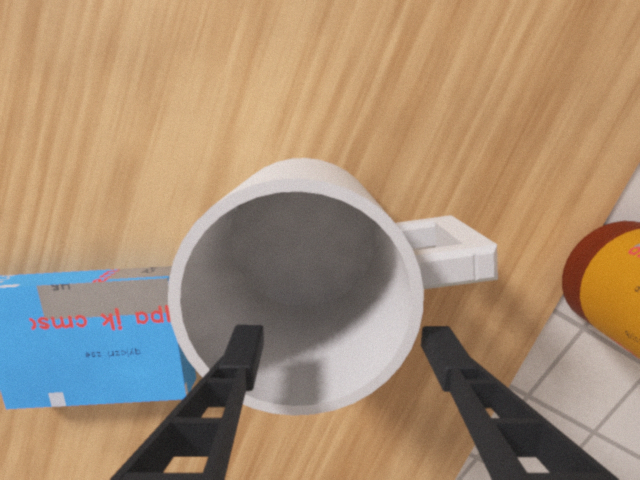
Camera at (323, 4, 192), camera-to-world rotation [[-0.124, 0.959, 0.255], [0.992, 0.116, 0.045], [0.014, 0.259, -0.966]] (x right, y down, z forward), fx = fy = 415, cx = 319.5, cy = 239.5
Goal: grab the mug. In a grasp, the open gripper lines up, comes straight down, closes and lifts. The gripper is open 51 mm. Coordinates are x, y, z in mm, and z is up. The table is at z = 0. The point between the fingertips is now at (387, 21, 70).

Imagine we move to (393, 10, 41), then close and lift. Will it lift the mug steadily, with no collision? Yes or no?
No

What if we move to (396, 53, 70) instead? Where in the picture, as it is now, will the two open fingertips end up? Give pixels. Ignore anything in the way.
(358, 371) and (510, 371)

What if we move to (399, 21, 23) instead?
(273, 309) and (389, 310)
